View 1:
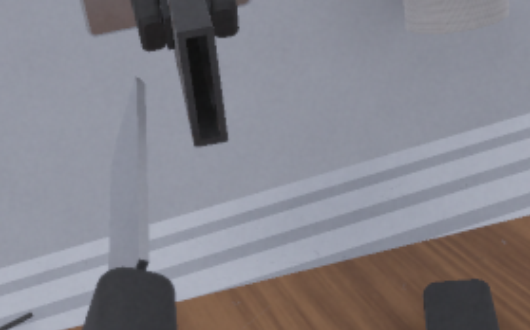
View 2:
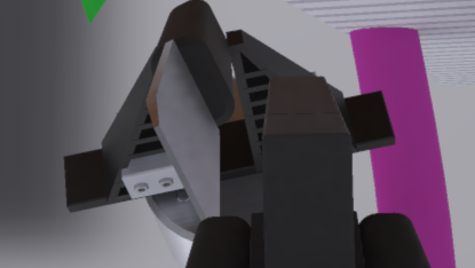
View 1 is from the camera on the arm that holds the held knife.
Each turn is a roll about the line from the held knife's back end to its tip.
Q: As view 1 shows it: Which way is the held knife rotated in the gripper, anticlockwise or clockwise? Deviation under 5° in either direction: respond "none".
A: clockwise
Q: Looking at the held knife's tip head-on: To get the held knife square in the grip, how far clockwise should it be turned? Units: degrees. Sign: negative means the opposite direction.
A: 15
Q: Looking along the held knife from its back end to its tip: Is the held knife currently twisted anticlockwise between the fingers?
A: no
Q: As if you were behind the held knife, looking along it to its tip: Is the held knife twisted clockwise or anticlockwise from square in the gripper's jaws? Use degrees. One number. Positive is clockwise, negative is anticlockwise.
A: 15
